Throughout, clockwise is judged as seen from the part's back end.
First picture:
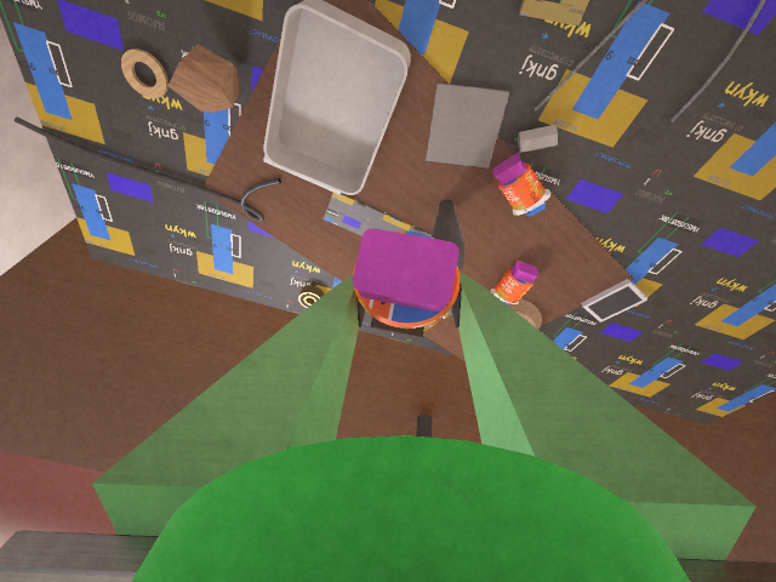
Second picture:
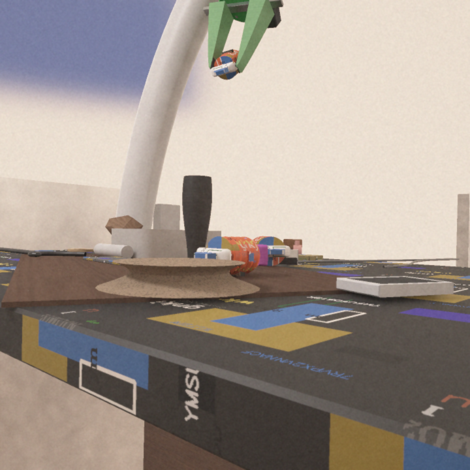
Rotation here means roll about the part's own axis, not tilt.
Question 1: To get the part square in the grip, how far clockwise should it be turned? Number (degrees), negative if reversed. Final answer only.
-11
